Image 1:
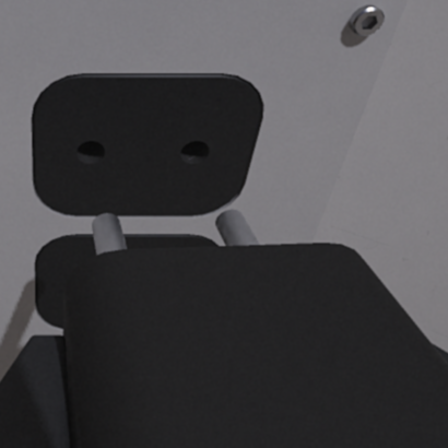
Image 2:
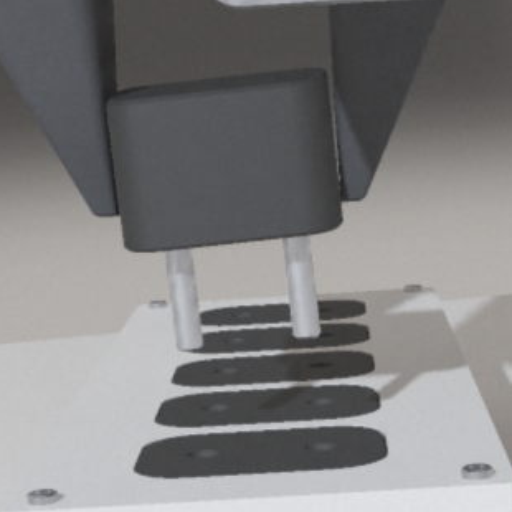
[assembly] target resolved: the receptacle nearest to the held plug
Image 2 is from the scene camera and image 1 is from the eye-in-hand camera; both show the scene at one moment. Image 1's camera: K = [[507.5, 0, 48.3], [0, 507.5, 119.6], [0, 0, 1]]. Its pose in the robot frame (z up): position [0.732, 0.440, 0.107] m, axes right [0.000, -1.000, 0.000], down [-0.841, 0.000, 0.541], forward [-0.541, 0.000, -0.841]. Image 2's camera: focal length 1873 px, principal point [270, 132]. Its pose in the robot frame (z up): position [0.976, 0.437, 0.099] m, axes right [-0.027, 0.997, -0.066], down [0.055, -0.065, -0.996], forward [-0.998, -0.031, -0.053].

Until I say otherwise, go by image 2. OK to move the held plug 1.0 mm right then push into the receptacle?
No. Swing the held plug's rear end 3° right and 3° to the far side, pivoting on its tip. Then make that move, and push it straight in.
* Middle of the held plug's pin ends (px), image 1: [167, 220]
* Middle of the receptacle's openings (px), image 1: [142, 152]
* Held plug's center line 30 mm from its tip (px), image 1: [240, 415]
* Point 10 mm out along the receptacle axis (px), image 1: [152, 188]
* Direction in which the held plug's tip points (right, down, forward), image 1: [-0.05, -0.49, 0.87]
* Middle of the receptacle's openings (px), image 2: [262, 450]
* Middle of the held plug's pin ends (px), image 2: [248, 343]
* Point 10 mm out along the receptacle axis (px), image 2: [257, 389]
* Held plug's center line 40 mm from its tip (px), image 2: [219, 97]
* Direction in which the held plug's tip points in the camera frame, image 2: [0.11, 0.99, 0.11]
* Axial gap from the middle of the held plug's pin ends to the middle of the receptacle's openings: 17.6 mm
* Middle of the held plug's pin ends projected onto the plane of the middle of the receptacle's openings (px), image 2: [256, 450]
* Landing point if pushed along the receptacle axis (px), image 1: [148, 152]
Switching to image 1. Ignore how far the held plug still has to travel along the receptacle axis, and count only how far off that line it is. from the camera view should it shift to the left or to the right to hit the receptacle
to the left
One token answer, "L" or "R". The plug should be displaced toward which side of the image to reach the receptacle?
L
